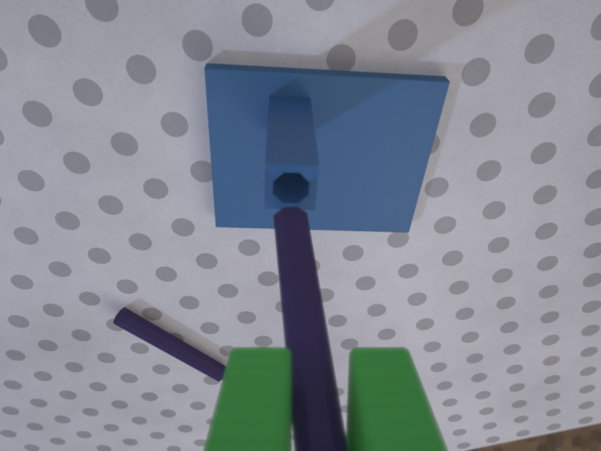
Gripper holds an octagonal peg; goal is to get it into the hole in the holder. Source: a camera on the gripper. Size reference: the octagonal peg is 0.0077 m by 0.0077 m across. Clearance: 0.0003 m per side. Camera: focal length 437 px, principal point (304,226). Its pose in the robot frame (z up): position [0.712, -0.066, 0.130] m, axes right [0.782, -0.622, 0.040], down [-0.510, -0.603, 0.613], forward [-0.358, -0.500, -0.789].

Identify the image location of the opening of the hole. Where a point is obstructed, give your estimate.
(291,188)
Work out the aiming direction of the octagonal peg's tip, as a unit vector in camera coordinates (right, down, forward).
[-0.11, -0.70, 0.71]
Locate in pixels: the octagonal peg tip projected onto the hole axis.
(291,198)
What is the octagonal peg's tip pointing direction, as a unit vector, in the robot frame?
[0.02, 0.14, -0.99]
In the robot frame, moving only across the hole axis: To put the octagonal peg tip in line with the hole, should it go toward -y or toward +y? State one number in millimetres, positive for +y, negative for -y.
4.2
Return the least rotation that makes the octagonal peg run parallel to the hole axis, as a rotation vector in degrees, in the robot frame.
[-8, 1, 0]
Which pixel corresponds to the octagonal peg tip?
(290,219)
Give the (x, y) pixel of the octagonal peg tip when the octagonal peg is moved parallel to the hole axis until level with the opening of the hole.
(290,208)
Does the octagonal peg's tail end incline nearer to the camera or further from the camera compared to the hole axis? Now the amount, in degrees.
further, 7°
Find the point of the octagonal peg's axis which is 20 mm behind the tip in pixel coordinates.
(299,289)
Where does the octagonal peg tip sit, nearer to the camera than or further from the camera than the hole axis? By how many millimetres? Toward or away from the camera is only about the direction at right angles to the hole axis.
further, 5.6 mm
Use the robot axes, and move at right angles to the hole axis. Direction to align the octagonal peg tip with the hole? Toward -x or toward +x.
+x
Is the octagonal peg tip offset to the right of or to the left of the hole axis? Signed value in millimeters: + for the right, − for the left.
-0.3
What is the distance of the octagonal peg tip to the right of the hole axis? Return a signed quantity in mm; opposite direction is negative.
-0.3
